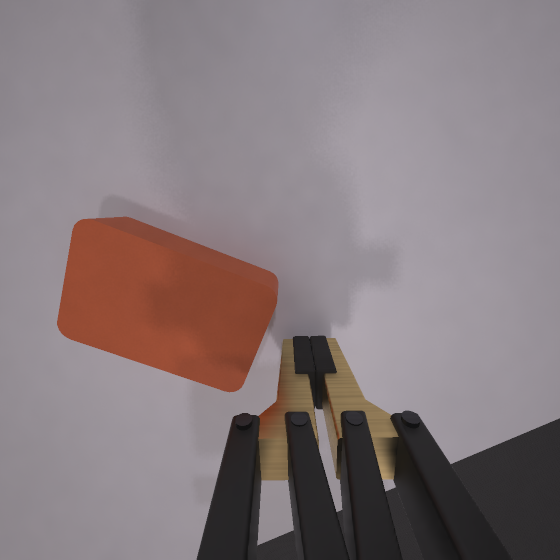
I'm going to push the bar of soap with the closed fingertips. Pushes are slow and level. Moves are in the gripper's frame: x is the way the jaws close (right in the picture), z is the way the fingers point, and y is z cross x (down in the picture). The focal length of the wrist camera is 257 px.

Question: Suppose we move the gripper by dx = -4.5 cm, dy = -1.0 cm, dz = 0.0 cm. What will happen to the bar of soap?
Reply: It slides, and turns clockwise by about 15° (seen from above).
